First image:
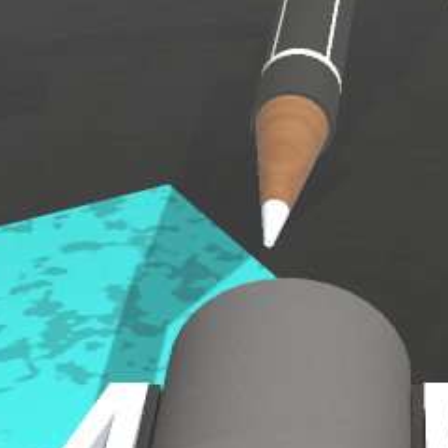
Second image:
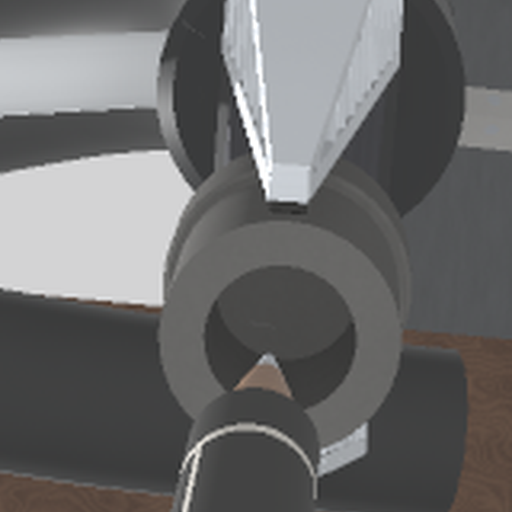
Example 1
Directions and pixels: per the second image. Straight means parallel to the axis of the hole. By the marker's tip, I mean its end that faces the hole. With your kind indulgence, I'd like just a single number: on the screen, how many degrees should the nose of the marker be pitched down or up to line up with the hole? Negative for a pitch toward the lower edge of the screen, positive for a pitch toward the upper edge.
-2°
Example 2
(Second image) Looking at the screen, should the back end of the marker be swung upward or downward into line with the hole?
upward
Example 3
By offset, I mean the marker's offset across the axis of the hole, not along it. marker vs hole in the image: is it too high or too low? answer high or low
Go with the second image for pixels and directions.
high
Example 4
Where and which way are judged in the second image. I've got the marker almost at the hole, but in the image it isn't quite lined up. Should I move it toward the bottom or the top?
bottom
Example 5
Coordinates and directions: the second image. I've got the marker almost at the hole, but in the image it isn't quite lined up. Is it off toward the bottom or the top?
top
